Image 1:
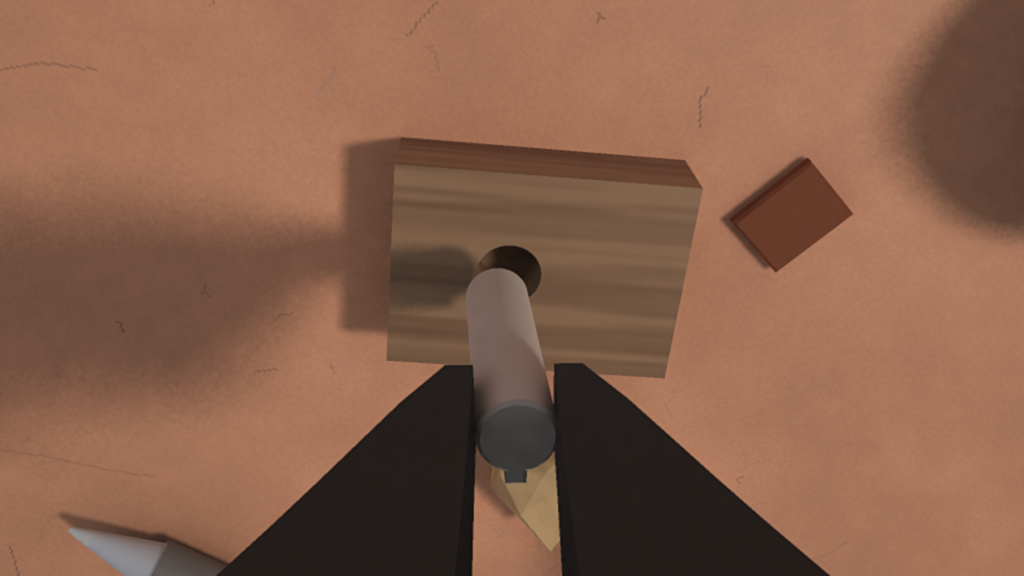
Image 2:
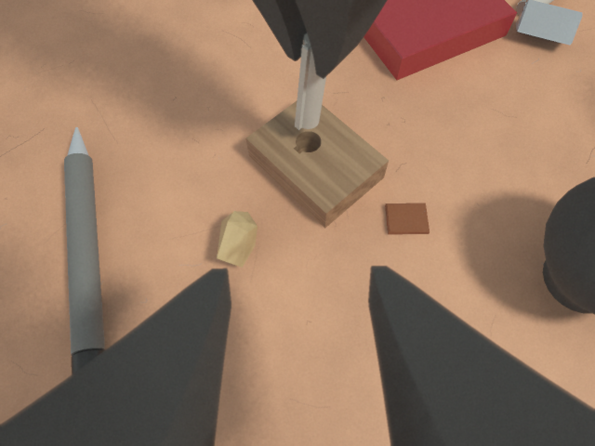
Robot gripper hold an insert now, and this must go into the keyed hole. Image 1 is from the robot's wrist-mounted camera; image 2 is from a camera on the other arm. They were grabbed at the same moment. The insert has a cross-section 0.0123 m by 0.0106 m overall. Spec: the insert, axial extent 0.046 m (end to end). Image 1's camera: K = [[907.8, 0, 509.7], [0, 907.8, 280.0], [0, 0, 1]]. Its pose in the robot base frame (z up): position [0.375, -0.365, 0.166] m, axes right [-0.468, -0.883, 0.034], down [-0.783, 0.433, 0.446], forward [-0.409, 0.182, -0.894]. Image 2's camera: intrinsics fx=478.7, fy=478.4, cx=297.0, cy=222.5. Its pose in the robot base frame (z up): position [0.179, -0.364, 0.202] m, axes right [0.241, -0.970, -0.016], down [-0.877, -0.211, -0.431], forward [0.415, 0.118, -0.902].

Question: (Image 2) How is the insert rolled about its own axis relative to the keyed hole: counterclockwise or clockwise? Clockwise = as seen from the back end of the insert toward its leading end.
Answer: Counterclockwise
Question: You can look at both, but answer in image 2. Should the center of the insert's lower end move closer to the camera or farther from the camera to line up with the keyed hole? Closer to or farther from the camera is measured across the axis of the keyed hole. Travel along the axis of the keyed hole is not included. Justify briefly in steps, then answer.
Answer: Image 2: leading end at (307, 120), keyed hole at (308, 141)
Image 1: leading end at (496, 295), keyed hole at (508, 275)
Let g be the gap along the axis, d the offset away from image 2's camera, and s the offset to the right in image 2
s ≈ -0.6 mm
In image 2 it looks 9.5 mm out along the axis: 0.58 g + 0.82 d = 9.5
In image 1 it looks 3.4 mm out along the axis: 0.44 g - 0.71 d - 0.54 s = 3.4
Solving: g = 12.0 mm, d = 3.1 mm
Answer: Closer
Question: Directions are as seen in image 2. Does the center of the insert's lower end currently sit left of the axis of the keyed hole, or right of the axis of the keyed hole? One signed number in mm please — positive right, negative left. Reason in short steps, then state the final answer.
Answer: Leading end at (307, 120), keyed hole at (308, 141)
Gap along the axis ≈ 12.0 mm
Pushed straight in, it lands at (307, 136)
Its miss has a component of 1.2 px left
Scale that way ≈ 2.12 px/mm
Offset = 1.2 / 2.12 = 0.6 mm
Answer: -0.6
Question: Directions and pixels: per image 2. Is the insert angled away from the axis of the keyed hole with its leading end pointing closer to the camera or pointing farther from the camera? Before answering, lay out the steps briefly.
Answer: If it were straight, the insert would be seen about 38° from end-on
It's seen about 40° from end-on
Its back end leans 40 - 38 = 2° farther from the camera, so its leading end points closer to the camera
Answer: Closer
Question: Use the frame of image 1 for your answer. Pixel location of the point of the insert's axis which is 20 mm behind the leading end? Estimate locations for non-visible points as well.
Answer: (504, 346)
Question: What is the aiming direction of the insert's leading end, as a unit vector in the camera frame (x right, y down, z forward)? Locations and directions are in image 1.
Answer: [-0.07, -0.37, 0.93]
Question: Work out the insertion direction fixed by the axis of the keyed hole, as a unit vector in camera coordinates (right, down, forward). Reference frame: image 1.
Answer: [-0.03, -0.45, 0.89]
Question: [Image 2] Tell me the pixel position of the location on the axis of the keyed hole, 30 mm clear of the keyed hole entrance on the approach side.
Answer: (308, 99)
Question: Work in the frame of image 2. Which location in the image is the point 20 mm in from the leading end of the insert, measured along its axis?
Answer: (311, 88)
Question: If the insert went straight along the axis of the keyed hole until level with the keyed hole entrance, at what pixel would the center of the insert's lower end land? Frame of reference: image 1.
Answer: (495, 265)
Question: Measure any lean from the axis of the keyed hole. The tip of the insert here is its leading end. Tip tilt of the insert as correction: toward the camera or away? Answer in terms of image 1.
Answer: As correction, the tip should be tilted 5° toward the camera.
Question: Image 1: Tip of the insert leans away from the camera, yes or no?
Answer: Yes
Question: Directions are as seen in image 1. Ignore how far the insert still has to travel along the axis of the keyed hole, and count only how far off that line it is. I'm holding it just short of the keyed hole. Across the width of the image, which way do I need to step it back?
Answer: To the right.
